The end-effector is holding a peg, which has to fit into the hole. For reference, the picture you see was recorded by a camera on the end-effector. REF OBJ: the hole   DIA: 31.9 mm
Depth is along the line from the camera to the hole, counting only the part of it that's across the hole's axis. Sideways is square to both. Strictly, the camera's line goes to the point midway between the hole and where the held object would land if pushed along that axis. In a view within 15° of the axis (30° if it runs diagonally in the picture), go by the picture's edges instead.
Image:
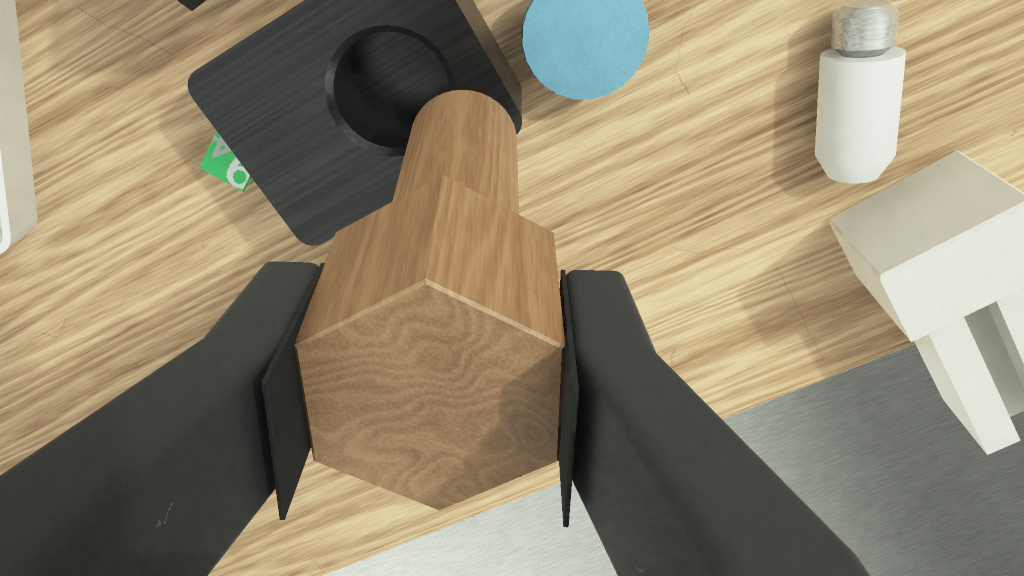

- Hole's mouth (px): [390, 93]
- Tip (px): [463, 141]
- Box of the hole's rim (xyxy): [332, 33, 448, 149]
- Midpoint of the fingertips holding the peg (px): [444, 326]
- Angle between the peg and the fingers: 5.1°
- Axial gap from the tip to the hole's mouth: 21 mm
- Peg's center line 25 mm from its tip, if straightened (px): [457, 173]
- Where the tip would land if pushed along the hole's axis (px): [468, 119]

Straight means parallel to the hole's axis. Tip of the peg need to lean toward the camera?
No

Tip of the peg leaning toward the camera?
Yes
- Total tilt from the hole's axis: 5.1°
